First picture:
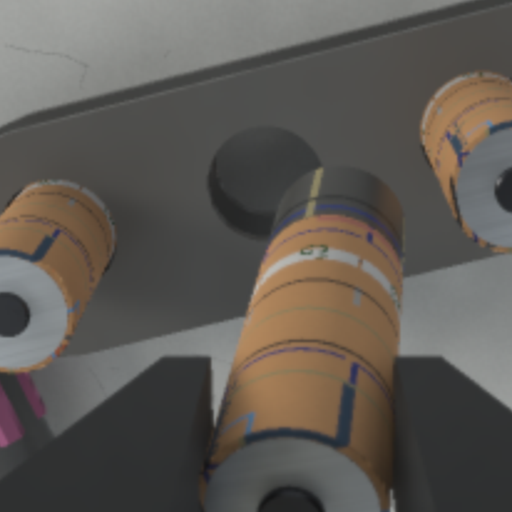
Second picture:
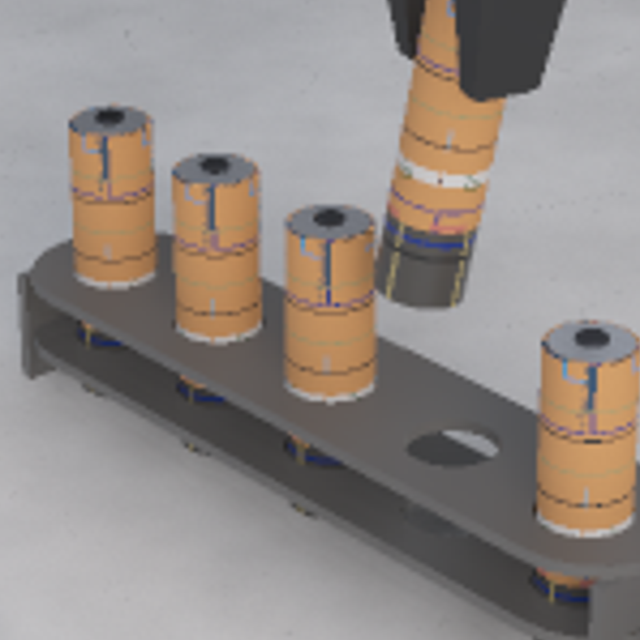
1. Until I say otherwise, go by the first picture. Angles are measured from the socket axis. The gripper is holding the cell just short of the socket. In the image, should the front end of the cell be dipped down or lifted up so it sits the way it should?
down

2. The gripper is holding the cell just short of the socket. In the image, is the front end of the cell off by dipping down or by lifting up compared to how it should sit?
up

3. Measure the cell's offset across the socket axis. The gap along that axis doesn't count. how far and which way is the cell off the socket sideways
11 mm right

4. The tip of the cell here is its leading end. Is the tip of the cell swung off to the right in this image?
Yes.

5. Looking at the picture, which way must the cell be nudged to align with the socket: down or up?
Down

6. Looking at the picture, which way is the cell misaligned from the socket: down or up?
Up

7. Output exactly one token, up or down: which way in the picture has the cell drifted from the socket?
up
